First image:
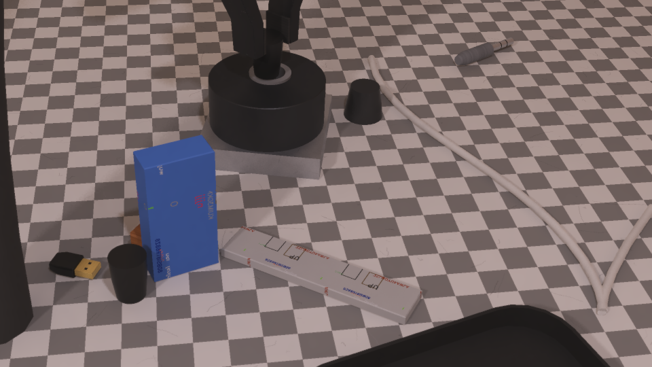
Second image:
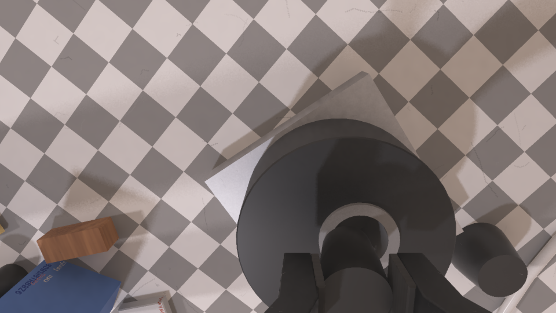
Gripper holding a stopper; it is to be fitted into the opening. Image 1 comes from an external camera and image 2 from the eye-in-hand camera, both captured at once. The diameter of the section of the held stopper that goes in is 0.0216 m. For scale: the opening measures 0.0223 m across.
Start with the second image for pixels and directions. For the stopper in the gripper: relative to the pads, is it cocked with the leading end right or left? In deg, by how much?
right, 4 degrees
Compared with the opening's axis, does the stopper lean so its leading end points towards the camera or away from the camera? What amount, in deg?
towards, 2 degrees
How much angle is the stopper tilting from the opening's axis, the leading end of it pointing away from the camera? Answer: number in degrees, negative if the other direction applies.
-2
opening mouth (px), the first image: (270,71)
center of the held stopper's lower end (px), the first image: (266,72)
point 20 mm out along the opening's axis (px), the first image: (270,47)
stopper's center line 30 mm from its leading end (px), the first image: (267,36)
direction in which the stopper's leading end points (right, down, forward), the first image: [-0.05, 0.77, 0.64]
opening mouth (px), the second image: (359,241)
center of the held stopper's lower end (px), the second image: (346,247)
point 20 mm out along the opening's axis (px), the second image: (369,270)
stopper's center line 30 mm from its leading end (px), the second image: (355,298)
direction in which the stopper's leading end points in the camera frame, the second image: [0.07, -0.34, 0.94]
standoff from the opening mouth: 2 mm
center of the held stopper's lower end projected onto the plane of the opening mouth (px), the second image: (345,244)
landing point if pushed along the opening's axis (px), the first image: (266,75)
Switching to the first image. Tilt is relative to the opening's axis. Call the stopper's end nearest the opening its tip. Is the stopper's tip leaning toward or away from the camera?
It's leaning away from the camera.
